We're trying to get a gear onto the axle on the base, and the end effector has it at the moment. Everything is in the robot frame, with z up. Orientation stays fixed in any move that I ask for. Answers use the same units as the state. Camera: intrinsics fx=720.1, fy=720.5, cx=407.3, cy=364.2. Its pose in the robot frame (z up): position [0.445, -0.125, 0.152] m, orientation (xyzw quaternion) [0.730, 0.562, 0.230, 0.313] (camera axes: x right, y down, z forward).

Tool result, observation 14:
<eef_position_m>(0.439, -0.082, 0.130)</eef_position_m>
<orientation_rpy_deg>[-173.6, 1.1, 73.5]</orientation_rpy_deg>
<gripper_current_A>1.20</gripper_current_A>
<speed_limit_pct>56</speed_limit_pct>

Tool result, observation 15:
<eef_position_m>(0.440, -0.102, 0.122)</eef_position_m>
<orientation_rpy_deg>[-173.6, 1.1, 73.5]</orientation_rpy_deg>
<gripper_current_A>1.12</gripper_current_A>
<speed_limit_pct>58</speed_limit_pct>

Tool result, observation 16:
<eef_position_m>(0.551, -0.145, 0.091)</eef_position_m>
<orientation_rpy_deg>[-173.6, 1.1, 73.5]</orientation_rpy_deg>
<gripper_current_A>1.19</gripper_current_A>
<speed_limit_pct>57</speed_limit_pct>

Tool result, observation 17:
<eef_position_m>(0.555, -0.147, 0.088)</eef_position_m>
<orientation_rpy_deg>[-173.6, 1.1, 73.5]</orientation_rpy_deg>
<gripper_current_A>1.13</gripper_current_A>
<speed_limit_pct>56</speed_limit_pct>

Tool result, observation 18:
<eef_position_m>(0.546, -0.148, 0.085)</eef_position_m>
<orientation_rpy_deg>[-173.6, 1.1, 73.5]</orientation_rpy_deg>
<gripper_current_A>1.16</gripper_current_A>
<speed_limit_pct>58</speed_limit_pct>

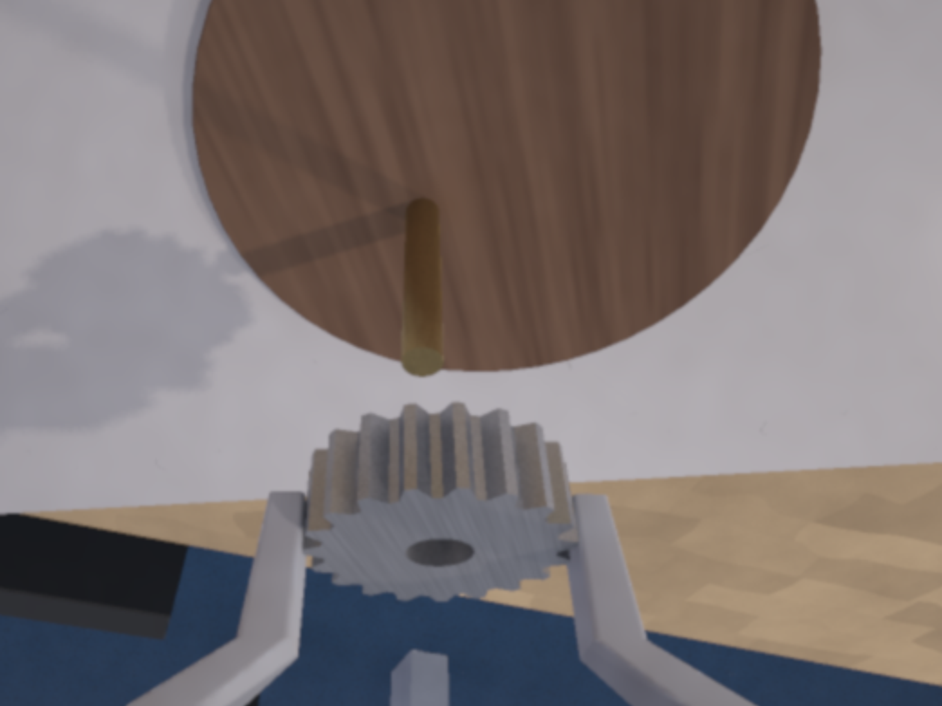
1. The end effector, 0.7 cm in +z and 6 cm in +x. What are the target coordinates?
(0.606, -0.148, 0.092)

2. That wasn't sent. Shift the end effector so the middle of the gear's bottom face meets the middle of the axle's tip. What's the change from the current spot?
(-0.003, -0.002, -0.025)
